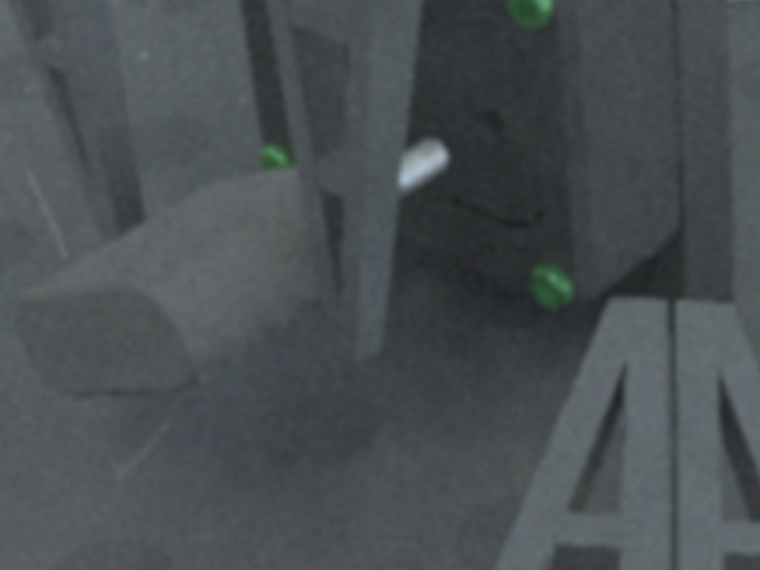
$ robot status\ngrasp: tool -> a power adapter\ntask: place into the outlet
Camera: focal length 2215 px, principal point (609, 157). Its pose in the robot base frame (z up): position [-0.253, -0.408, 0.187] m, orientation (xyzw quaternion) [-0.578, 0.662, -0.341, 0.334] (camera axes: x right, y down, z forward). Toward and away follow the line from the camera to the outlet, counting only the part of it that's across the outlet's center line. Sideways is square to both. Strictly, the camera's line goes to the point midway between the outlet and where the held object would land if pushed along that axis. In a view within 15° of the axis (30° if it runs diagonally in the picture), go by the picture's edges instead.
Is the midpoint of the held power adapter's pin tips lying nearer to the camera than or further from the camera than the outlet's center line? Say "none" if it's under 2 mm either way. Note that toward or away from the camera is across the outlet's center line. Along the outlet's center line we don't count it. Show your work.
Tip at (393, 160), outlet at (434, 101)
Gap along the axis ≈ 8.0 mm
Pushed straight in, it lands at (436, 132)
Its miss has a component of 15.3 px further from the camera
Scale that way ≈ 4.65 px/mm
Offset = 15.3 / 4.65 = 3.3 mm
Answer: further

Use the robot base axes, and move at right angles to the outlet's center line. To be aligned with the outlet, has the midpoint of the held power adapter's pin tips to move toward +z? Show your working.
Move toward the bottom of the picture ≈ -3.5 mm, along [-0.46, -0.46, -0.76]
Move further from the camera ≈ -3.3 mm, along [0.54, 0.54, -0.65]
z: -3.5 × -0.76 + -3.3 × -0.65 = 4.8 mm
Answer: yes

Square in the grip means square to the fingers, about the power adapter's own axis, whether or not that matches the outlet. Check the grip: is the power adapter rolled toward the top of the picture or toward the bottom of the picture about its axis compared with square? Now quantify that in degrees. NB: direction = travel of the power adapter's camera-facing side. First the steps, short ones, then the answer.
Across its tip, its midline runs from (386, 146) to (400, 175)
Square in the fingers, that would run from (392, 147) to (395, 174)
So it's rolled about 28° toward the top of the picture
Answer: 28° up

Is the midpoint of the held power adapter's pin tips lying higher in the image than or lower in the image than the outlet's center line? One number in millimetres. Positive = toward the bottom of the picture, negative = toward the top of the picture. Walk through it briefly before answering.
Tip at (393, 160), outlet at (434, 101)
Gap along the axis ≈ 8.0 mm
Pushed straight in, it lands at (436, 132)
Its miss has a component of 27.5 px toward the bottom of the picture
Scale that way ≈ 7.81 px/mm
Offset = 27.5 / 7.81 = 3.5 mm
Answer: 3.5

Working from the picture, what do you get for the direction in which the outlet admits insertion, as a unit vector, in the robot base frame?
[0.71, -0.71, 0.00]

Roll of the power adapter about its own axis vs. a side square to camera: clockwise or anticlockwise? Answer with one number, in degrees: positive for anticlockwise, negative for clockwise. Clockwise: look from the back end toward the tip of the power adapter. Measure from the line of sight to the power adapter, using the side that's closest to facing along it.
-12

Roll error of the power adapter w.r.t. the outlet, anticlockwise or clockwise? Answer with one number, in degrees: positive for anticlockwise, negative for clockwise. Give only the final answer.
28

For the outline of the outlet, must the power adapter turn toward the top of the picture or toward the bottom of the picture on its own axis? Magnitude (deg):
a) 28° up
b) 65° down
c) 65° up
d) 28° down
d

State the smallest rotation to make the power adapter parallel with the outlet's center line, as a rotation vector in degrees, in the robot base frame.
[0, 0, 2]

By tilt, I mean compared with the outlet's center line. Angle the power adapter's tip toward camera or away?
away

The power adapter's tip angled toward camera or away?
toward
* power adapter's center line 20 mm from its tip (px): (275, 233)
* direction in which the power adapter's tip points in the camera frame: [0.65, -0.44, 0.62]
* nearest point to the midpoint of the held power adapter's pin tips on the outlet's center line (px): (391, 129)
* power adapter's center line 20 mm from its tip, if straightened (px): (279, 235)
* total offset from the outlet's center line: 4.8 mm
